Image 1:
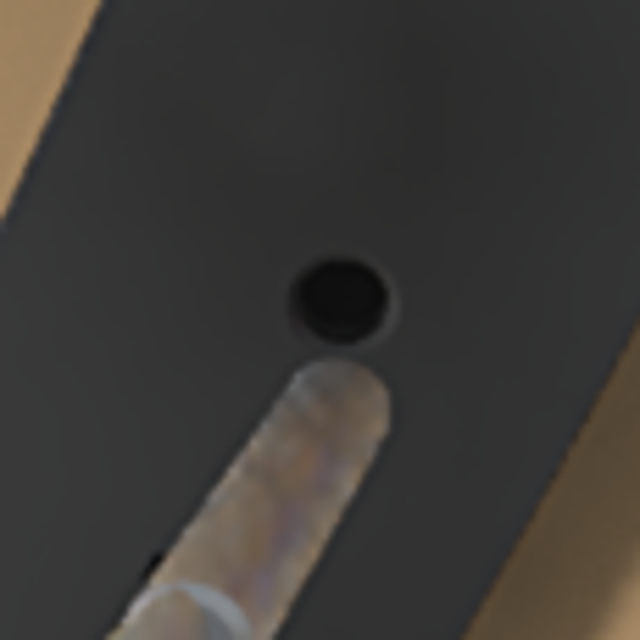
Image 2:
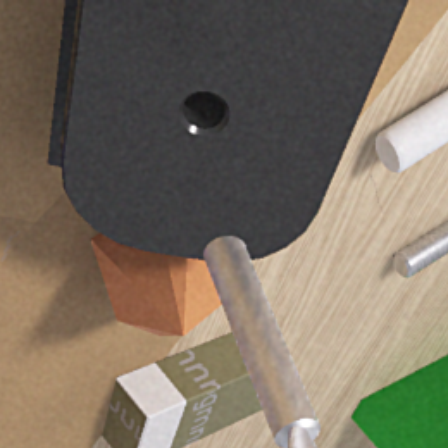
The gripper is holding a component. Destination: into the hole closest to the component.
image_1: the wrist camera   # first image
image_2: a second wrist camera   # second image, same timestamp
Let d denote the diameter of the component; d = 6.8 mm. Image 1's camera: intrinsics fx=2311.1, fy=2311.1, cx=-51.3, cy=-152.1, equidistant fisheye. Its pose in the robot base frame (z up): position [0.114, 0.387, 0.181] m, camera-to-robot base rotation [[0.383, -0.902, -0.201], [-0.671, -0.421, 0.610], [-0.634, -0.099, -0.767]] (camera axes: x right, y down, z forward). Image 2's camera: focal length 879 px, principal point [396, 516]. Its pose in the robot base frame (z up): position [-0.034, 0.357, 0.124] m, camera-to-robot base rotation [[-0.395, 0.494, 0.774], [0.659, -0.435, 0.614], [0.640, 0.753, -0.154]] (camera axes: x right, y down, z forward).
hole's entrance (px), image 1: [343, 304]
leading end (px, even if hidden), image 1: [340, 406]
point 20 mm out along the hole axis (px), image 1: [338, 403]
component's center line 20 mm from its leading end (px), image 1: [266, 523]
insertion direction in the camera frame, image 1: [0.18, -0.14, 0.97]
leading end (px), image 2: [223, 249]
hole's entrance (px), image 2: [204, 113]
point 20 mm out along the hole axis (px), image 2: [215, 196]
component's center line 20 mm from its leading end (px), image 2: [262, 346]
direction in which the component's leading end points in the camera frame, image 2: [-0.37, -0.84, 0.40]
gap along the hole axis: 28.3 mm
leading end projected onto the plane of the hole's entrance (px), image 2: [207, 129]
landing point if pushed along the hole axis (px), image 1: [346, 266]
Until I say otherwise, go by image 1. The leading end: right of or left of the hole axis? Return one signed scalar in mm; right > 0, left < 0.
0.1
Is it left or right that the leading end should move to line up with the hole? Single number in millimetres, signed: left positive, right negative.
0.1
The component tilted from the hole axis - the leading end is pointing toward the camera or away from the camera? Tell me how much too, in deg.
2° away
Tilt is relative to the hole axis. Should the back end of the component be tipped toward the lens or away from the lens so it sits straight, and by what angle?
Away from the lens, 2°
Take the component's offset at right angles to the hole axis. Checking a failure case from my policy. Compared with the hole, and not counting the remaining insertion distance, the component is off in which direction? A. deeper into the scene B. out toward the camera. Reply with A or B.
B
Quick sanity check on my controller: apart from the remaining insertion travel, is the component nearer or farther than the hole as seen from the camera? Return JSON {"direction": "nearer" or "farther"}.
{"direction": "nearer"}
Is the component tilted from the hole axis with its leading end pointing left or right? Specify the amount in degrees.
11° right
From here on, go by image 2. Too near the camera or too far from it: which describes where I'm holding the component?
Too far from it.
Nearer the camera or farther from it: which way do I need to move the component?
Nearer the camera.
